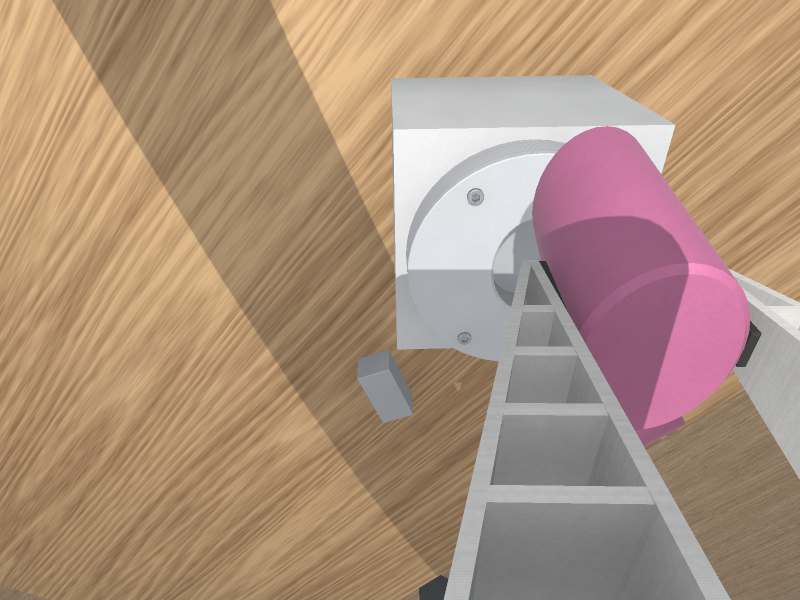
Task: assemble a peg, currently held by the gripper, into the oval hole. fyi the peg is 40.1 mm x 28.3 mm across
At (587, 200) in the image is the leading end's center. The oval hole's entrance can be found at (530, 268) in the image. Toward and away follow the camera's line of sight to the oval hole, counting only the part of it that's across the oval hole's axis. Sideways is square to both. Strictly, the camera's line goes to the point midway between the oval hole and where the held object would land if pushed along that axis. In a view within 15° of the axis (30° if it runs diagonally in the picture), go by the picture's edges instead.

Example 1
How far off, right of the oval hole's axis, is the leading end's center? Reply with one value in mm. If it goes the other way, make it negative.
24.9

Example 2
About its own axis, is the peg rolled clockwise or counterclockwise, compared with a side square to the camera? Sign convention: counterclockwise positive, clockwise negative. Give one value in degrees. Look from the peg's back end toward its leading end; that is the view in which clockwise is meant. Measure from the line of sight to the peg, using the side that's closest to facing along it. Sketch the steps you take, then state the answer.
Across its leading end, its midline runs from (537, 199) to (638, 201)
Square to the camera, that would run from (540, 220) to (638, 178)
So it's rolled about 30° clockwise
Final answer: -30

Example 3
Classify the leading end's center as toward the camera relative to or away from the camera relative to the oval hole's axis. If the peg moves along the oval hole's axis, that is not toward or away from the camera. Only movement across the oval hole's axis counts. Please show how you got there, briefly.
Leading end at (587, 200), oval hole at (530, 268)
Gap along the axis ≈ 47.6 mm
Pushed straight in, it lands at (541, 144)
Its miss has a component of 101.0 px toward the camera
Scale that way ≈ 2.4 px/mm
Offset = 101.0 / 2.4 = 42.1 mm
Final answer: Toward

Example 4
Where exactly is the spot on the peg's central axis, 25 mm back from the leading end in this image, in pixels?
(609, 253)

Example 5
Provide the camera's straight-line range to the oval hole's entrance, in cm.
20.7 cm

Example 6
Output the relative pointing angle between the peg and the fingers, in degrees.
6 degrees

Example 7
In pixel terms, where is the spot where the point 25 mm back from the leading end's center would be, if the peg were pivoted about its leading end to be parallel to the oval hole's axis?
(624, 245)
